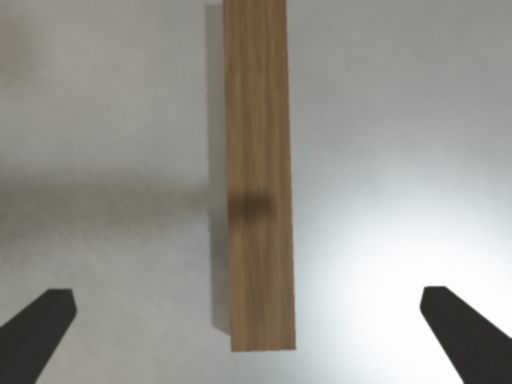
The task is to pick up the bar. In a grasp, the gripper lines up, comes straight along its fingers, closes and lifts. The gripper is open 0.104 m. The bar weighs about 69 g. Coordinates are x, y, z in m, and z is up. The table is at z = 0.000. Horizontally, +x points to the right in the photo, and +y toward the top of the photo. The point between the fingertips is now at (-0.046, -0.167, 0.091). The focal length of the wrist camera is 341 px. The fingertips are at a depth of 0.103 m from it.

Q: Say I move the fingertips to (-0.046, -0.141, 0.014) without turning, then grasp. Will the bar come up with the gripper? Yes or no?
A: Yes
